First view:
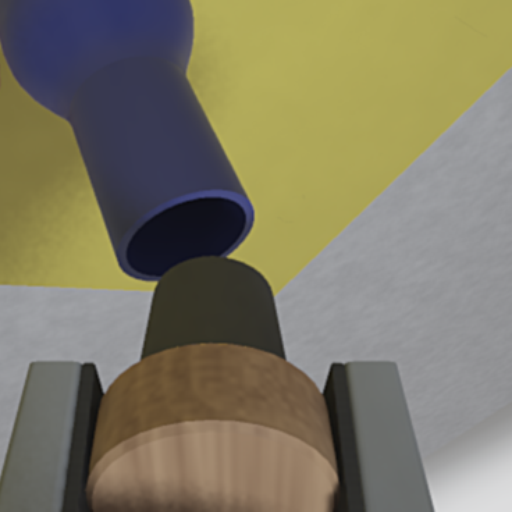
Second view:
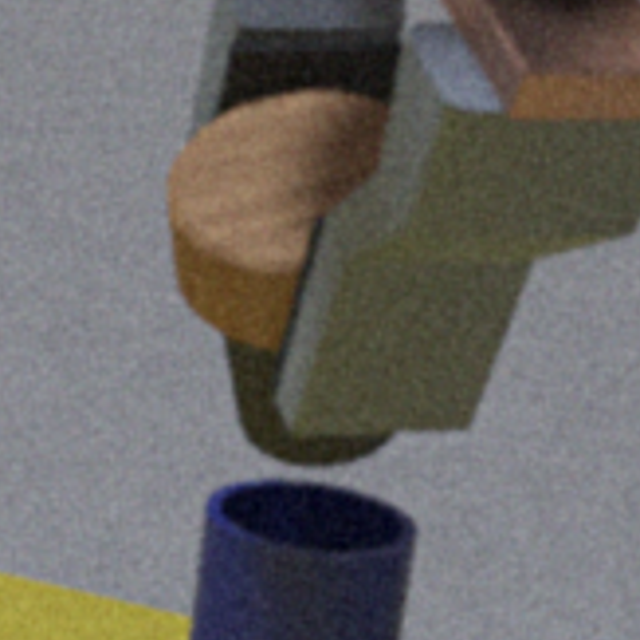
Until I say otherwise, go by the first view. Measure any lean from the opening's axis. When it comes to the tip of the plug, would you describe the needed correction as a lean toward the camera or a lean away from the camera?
Toward
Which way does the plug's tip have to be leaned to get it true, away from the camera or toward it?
Toward
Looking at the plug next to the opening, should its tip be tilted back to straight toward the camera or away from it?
Its tip should be tilted back toward the camera.
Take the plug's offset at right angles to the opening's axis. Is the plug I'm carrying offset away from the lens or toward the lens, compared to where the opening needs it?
It's offset toward the lens.
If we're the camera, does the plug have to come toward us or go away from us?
away from us
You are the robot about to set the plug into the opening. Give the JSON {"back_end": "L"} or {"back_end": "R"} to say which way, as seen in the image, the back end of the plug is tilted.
{"back_end": "L"}
